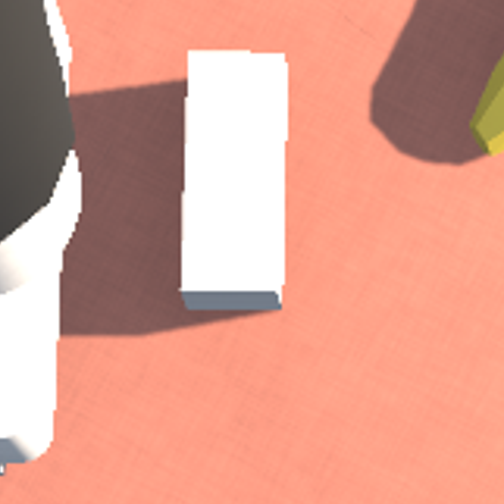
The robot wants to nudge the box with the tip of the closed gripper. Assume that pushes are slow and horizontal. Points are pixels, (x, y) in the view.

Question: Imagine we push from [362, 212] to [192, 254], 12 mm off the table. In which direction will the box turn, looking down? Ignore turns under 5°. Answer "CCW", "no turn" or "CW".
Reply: CW

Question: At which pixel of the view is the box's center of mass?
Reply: [235, 181]

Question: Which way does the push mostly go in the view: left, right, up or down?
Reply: left
